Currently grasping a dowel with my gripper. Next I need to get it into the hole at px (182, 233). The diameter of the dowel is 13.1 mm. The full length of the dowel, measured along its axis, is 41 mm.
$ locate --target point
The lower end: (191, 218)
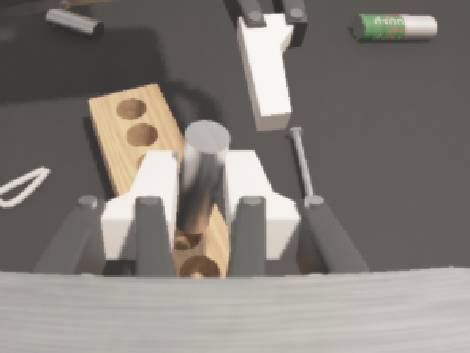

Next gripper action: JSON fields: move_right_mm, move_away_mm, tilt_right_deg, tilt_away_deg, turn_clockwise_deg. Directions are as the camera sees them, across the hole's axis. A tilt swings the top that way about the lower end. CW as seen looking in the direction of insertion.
{"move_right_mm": -2.9, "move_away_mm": 7.0, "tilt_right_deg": -5, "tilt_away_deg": -3, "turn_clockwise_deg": 0}
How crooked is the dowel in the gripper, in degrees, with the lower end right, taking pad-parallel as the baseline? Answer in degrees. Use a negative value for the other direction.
-7.6
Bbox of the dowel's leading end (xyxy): [172, 203, 209, 234]
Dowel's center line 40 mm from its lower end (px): (207, 138)
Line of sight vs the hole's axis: 30.9 degrees
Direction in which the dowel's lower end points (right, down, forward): [-0.15, 0.65, 0.74]
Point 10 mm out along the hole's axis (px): (183, 220)
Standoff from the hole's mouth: 22.1 mm
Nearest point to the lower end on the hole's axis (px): (183, 202)
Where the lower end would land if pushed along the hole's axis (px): (189, 249)
